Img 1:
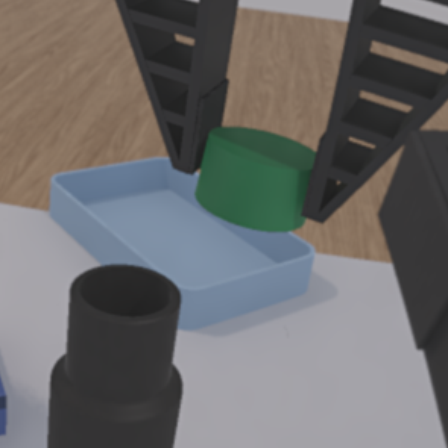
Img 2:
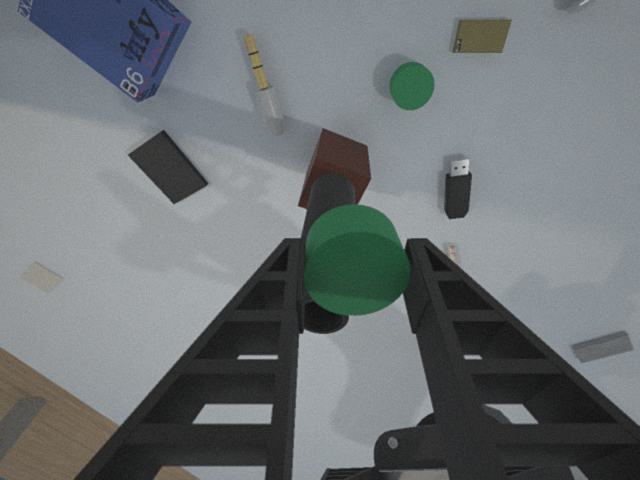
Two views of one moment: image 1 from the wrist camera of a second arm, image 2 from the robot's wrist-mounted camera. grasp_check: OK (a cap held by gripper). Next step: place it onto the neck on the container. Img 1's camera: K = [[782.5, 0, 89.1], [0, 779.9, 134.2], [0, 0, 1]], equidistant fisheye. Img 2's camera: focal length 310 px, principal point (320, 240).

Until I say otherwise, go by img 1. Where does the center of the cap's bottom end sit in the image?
(250, 207)
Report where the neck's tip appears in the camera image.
(125, 291)
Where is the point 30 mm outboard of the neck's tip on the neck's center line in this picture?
(140, 140)
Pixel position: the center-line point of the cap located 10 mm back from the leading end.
(261, 164)
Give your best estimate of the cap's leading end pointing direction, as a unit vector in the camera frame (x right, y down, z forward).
[-0.18, 0.93, 0.31]
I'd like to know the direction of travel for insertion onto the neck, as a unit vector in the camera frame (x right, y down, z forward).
[-0.06, 0.93, 0.35]
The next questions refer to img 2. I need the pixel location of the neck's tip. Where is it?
(320, 317)
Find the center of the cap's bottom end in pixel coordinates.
(351, 245)
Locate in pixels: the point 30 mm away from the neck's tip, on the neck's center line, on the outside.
(312, 400)
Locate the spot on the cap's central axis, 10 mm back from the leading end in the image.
(355, 267)
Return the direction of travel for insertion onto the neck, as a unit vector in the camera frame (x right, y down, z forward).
[0.08, -0.60, 0.80]
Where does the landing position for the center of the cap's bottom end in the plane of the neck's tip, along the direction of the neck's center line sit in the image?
(351, 233)
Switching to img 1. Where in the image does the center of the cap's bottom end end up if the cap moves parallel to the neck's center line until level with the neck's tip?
(246, 229)
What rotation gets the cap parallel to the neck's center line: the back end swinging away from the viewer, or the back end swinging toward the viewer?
Toward
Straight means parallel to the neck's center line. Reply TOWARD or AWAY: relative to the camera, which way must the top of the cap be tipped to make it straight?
TOWARD
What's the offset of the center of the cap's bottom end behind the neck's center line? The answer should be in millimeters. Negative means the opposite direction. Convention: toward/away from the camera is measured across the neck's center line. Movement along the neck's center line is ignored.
32
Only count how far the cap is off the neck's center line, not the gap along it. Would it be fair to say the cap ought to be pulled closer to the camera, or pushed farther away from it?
pulled
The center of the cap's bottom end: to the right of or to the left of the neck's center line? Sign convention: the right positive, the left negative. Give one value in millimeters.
22
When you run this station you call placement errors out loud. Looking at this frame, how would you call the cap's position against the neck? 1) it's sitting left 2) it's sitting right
2
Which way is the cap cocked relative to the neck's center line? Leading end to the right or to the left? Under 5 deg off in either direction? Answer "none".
Left
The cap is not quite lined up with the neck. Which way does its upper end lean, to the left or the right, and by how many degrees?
To the right, 6.3°
